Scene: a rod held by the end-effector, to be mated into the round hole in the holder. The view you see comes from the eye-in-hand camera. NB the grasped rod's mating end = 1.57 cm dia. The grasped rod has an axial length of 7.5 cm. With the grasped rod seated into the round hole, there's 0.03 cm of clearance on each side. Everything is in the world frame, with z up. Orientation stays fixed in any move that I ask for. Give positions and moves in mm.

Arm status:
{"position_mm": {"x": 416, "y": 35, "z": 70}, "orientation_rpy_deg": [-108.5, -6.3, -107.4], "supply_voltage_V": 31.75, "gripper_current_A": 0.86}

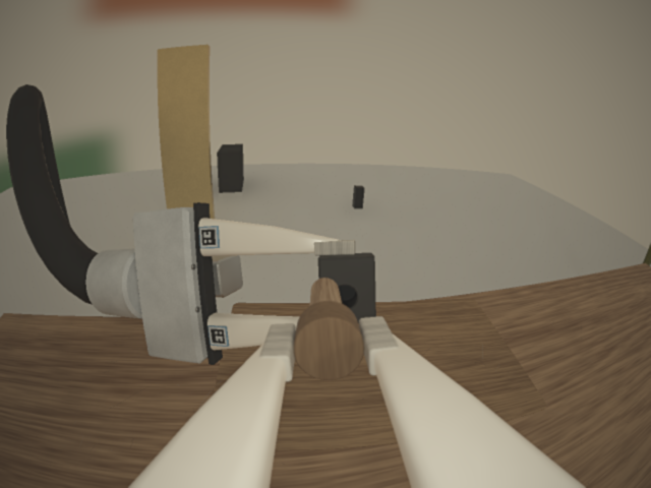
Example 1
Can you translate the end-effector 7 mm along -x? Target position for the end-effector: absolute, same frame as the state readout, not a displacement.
{"x": 409, "y": 35, "z": 70}
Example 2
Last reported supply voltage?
31.75 V
